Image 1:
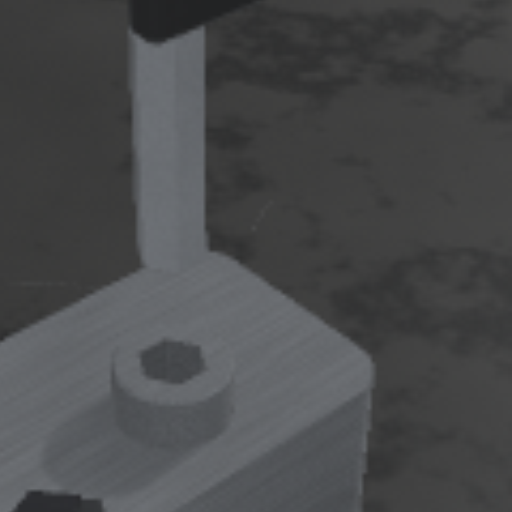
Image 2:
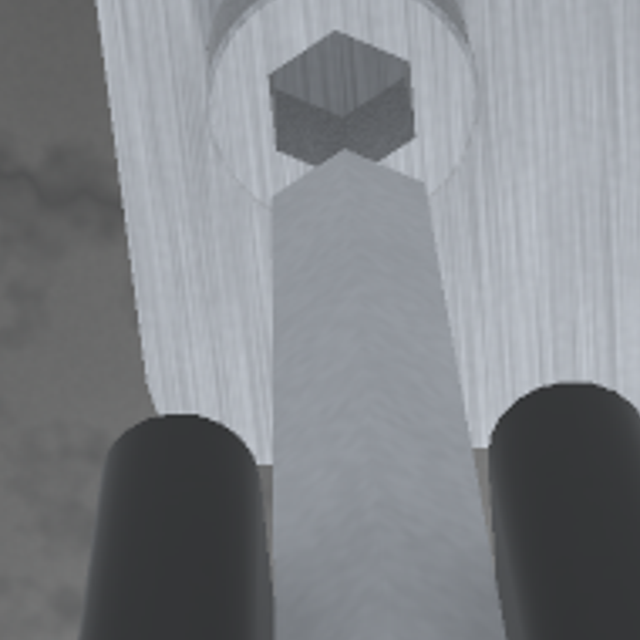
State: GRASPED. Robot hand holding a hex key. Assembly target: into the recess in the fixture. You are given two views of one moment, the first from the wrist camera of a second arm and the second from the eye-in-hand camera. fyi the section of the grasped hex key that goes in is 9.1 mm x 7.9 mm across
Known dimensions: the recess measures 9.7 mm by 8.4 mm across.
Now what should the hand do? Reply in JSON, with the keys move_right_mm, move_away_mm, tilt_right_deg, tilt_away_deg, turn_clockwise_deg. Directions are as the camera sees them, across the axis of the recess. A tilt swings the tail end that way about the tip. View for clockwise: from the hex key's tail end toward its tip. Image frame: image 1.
{"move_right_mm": -0.1, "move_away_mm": 0.1, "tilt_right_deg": 0, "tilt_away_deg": 0, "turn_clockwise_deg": 0}
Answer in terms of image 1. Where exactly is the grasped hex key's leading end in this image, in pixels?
x=171, y=255
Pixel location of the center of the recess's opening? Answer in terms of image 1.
x=172, y=361
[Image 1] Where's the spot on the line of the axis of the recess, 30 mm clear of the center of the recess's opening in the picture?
x=169, y=174
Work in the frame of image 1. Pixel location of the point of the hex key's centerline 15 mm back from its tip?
x=169, y=155
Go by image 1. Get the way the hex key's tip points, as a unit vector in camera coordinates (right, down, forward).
[-0.08, 0.71, 0.70]
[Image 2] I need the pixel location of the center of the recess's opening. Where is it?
x=342, y=106
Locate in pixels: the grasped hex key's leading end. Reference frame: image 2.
x=351, y=225
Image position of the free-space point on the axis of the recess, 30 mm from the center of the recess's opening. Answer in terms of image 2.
x=363, y=330
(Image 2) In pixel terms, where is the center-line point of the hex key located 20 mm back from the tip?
x=367, y=408
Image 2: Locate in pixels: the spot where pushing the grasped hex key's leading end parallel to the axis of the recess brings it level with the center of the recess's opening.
x=340, y=106
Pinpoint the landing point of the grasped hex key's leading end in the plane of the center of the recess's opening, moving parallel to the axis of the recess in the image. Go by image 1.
x=173, y=362
